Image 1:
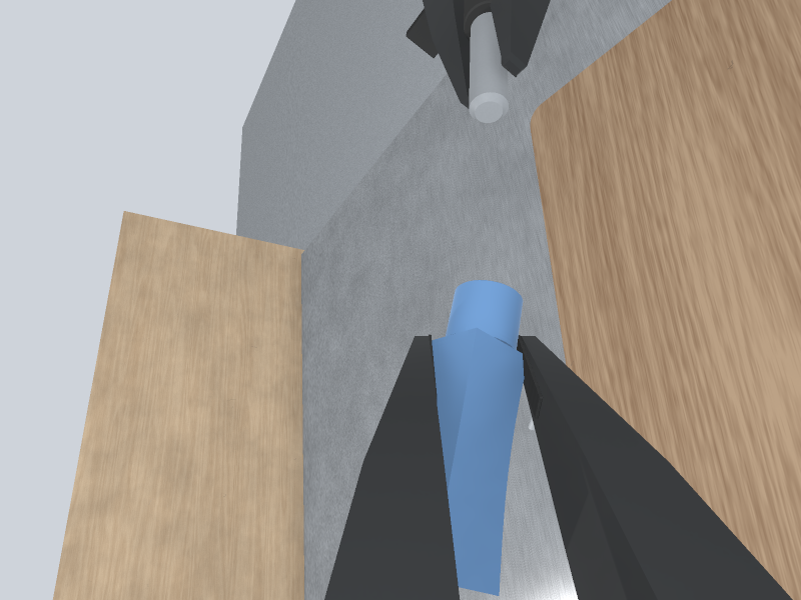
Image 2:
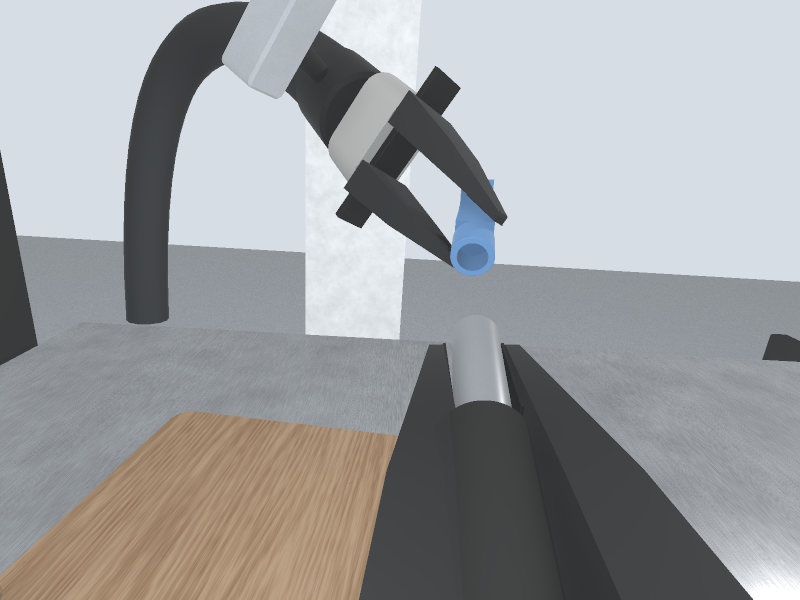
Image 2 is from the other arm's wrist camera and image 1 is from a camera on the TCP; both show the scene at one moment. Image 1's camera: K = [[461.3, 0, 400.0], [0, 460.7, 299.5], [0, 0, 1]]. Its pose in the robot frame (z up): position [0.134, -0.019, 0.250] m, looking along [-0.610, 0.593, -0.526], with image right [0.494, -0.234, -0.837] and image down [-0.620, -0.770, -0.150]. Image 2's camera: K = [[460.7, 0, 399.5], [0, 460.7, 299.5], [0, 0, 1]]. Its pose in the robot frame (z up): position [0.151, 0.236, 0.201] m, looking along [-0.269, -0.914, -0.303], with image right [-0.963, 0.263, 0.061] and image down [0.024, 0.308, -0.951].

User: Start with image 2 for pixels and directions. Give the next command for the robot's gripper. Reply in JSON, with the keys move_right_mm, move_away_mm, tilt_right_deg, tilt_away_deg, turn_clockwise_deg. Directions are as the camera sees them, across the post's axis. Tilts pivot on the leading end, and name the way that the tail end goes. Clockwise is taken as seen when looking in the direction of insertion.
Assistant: {"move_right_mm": -1.5, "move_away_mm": -1.6, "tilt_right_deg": -5, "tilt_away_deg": 9, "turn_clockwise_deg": 0}

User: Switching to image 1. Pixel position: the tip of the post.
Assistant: (488, 112)

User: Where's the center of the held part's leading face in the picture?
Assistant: (488, 297)

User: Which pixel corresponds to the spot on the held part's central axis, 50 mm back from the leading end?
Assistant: (456, 477)

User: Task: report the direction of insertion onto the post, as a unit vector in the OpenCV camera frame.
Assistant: [0.07, -0.91, 0.41]

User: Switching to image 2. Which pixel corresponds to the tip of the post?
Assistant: (475, 331)

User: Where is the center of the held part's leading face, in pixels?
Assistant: (472, 257)

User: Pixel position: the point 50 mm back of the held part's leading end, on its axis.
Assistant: (475, 210)

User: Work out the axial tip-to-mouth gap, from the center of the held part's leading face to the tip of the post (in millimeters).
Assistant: 69.0 mm

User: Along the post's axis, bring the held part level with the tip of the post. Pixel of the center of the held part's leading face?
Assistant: (480, 336)

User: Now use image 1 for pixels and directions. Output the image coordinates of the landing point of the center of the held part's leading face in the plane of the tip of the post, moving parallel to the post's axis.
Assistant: (487, 117)

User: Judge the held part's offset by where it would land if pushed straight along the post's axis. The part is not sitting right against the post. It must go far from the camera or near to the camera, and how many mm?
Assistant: Near to the camera, by 2.2 mm.
